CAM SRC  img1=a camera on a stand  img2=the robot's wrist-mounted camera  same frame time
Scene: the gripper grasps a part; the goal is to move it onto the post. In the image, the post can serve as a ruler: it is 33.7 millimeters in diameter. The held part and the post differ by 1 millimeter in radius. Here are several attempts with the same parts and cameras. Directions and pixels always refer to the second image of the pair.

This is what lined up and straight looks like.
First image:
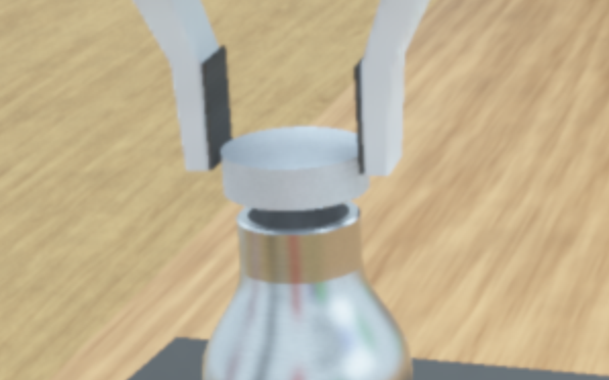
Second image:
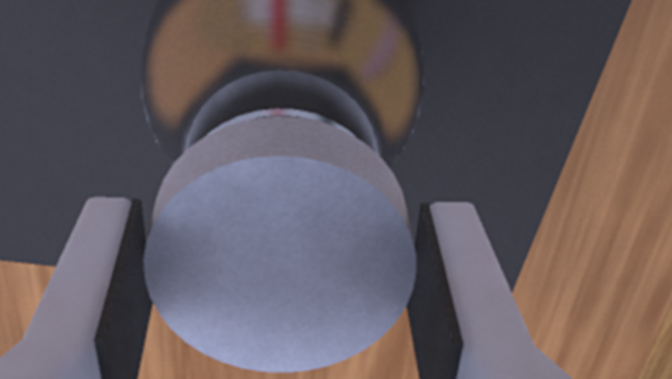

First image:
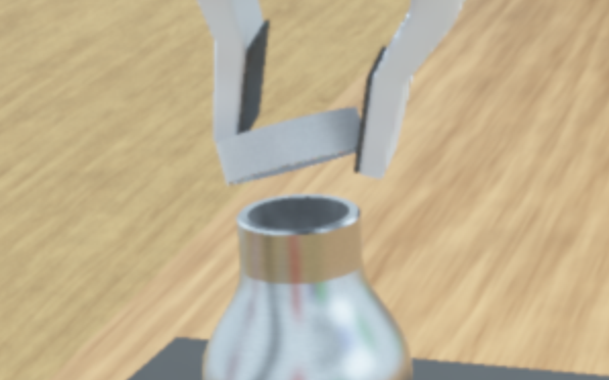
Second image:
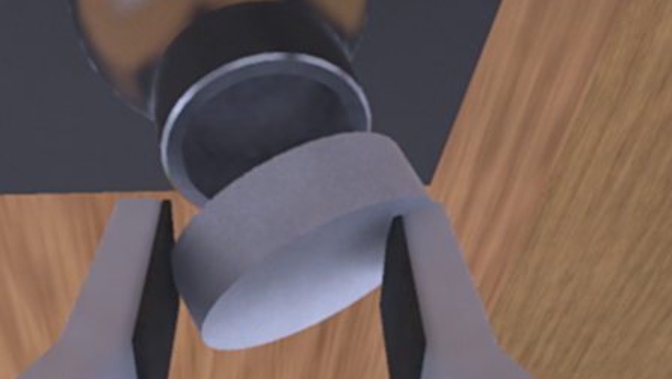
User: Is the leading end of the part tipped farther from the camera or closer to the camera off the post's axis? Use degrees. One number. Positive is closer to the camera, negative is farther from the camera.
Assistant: 20
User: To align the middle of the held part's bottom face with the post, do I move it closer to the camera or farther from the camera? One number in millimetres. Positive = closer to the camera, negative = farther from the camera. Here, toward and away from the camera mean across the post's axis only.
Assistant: 4
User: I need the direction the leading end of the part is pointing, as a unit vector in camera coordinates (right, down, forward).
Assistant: [-0.46, -0.83, 0.31]

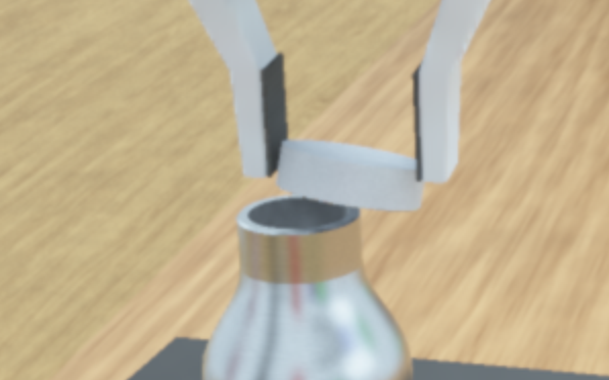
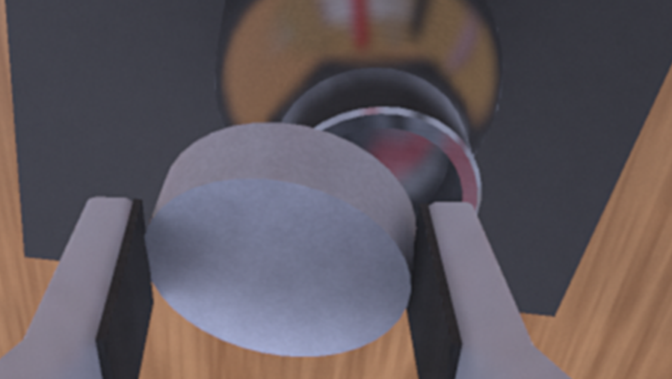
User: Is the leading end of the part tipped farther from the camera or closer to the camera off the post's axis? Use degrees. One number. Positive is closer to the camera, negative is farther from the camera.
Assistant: 11
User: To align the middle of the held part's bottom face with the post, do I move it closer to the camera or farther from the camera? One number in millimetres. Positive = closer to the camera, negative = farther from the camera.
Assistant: -2
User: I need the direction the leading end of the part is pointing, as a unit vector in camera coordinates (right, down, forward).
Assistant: [0.16, -0.77, 0.62]
